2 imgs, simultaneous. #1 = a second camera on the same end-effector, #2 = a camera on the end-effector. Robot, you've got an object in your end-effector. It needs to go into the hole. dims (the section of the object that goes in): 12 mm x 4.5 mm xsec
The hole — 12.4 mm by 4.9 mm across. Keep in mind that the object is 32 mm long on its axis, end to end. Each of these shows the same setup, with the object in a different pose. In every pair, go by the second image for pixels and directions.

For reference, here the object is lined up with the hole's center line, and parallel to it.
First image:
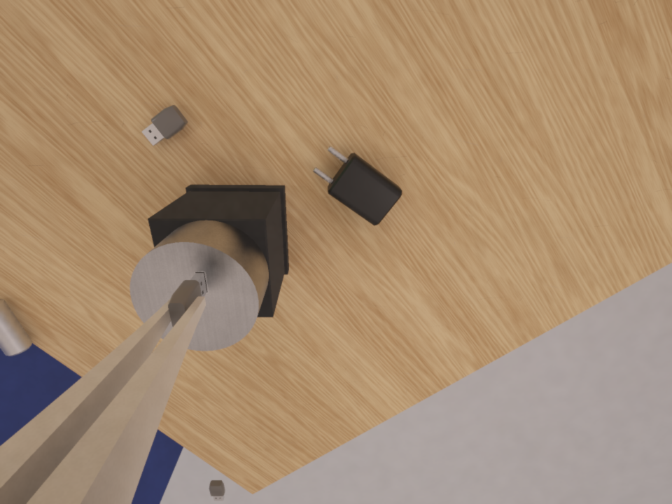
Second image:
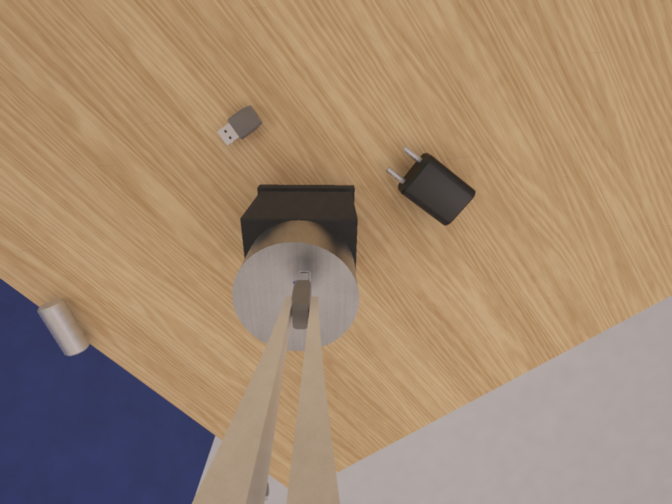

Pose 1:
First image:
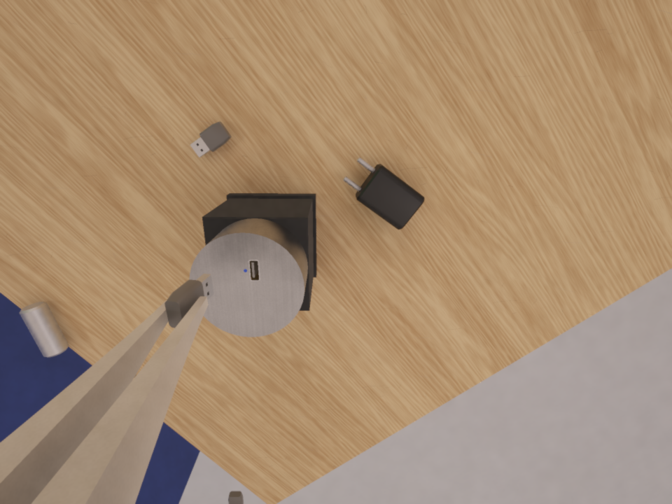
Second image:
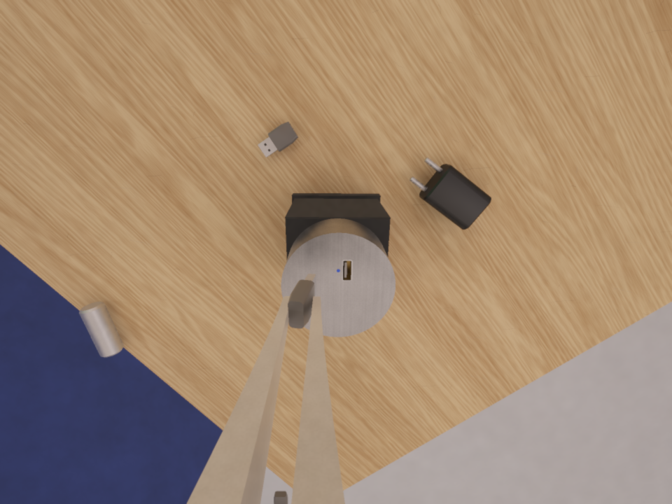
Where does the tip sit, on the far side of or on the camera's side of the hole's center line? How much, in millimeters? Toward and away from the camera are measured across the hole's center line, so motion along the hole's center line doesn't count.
1.4 mm to the camera's side
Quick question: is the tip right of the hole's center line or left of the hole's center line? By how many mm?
19.7 mm left
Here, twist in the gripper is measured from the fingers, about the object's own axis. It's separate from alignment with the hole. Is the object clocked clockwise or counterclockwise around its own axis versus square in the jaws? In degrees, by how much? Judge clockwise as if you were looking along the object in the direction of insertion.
0.3° counterclockwise
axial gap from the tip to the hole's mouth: 21.8 mm

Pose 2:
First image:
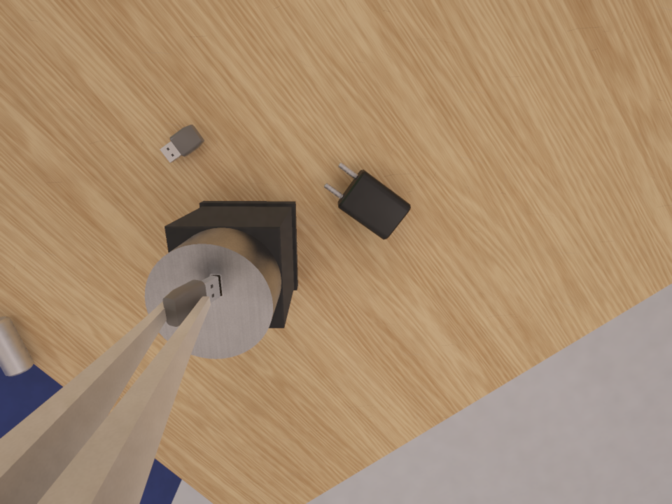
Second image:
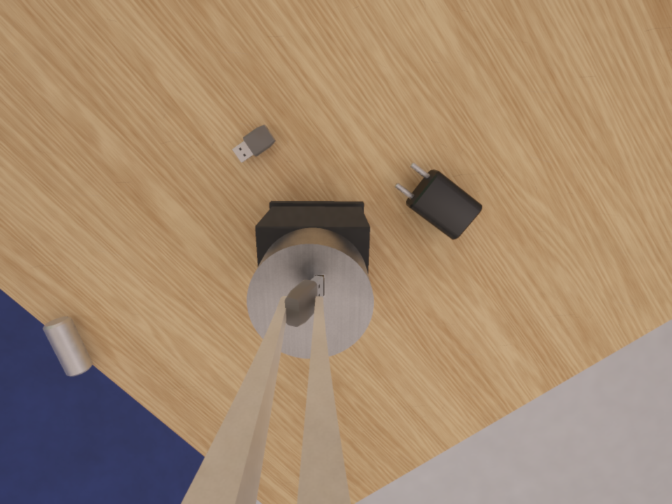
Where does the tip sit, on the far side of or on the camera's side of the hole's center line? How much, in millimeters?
0.1 mm to the camera's side
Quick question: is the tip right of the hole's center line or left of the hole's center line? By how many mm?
0.0 mm
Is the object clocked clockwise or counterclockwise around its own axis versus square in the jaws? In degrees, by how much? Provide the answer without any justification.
0.1° counterclockwise
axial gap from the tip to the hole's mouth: 1.0 mm

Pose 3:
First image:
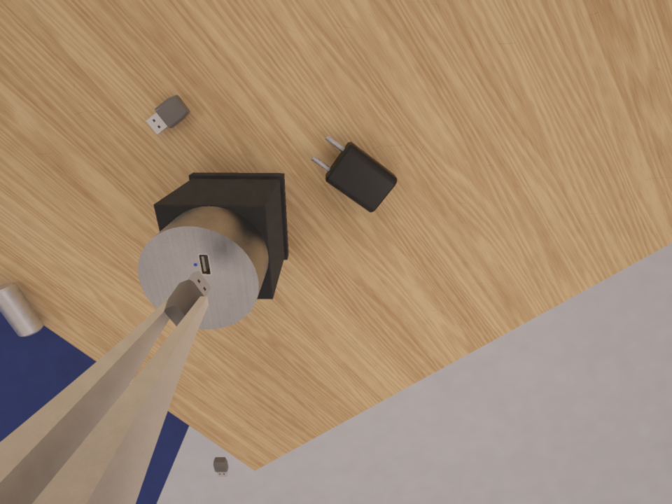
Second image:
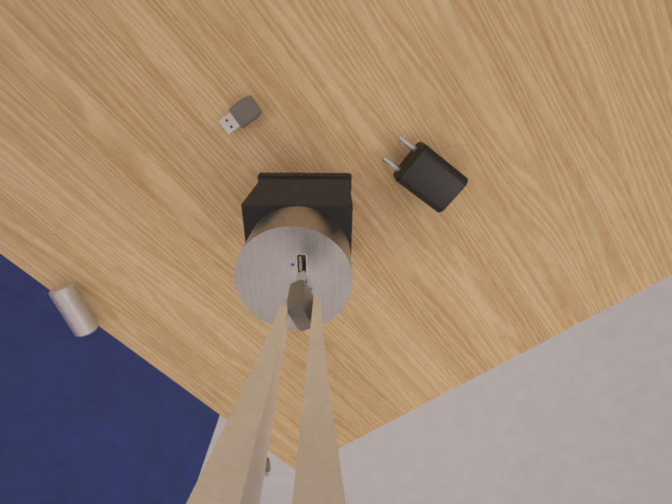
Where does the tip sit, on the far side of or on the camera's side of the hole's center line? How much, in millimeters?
1.0 mm to the far side
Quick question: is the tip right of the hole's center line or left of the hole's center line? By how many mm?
3.4 mm right
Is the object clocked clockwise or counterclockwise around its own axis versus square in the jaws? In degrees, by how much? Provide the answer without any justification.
23.8° counterclockwise
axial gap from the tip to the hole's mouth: 15.2 mm
